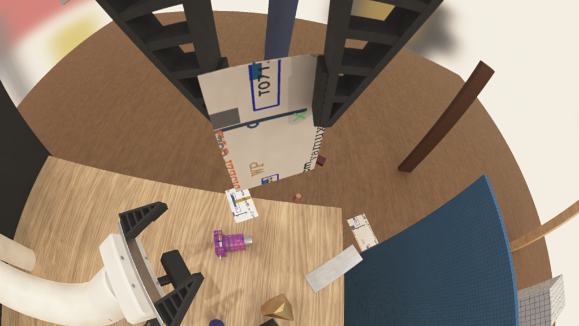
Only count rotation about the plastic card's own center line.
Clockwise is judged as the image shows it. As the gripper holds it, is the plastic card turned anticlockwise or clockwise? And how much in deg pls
anticlockwise, 20°
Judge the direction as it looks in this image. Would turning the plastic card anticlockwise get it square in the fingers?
no
